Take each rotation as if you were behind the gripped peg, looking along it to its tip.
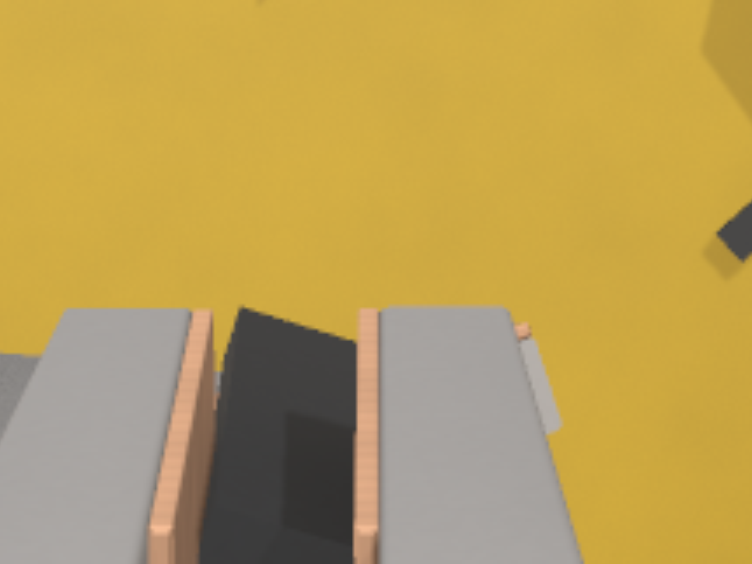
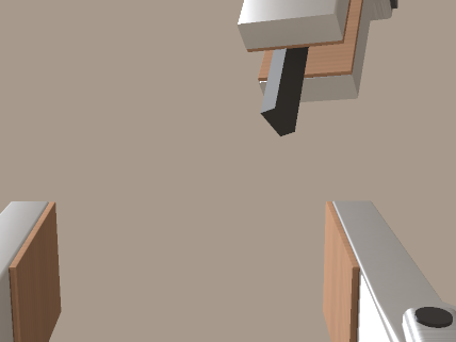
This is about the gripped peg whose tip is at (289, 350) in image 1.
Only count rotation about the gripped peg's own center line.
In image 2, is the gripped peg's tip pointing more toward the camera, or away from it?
Toward
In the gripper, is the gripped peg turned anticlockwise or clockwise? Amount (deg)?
Clockwise, 18°
